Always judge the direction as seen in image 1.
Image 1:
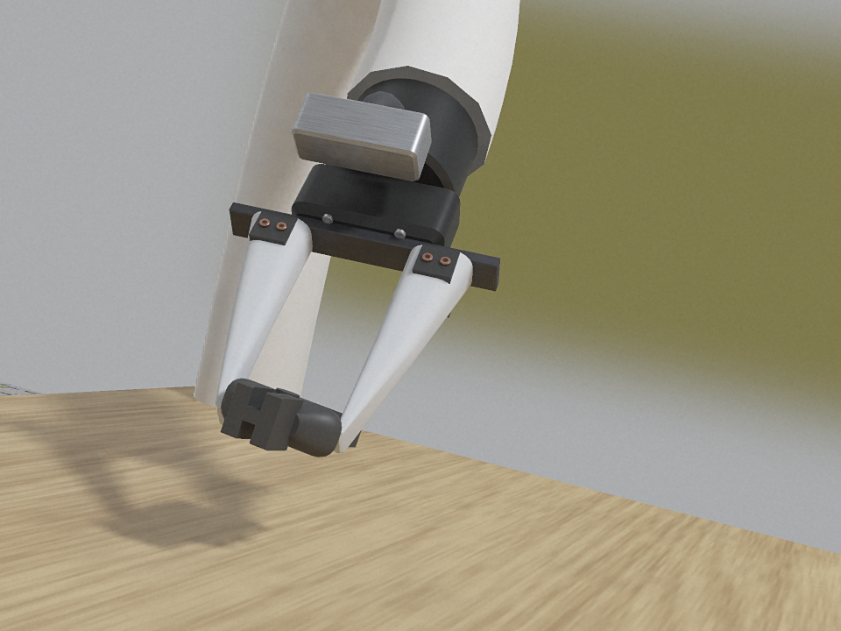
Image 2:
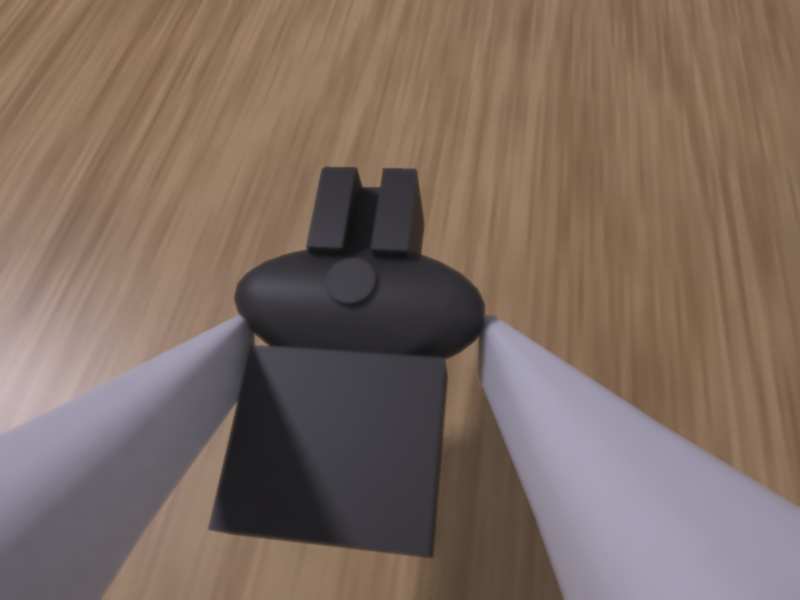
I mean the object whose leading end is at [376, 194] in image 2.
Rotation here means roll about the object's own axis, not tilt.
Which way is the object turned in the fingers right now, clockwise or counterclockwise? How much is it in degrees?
clockwise, 6°
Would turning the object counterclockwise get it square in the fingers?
yes
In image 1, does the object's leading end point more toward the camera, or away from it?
toward
